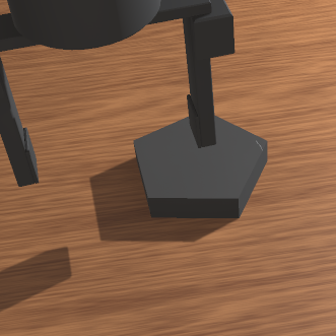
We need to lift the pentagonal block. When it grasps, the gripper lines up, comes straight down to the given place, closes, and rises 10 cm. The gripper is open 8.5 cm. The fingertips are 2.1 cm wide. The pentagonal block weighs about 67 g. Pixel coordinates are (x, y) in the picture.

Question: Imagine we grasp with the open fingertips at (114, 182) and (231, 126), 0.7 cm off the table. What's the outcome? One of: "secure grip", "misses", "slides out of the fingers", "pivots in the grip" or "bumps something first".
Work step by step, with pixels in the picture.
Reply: Way in: clear.
The fingers overlap it by 0.9 cm from their tips.
Width at the pads: 6.7 cm
Once gripped, the pads press on it about 20° from head-on.
Weight: about 67 g
Center of mass: (199, 165), 1.9 cm horizontally from the middle of where it's gripped
The pads can hold that.
Answer: secure grip
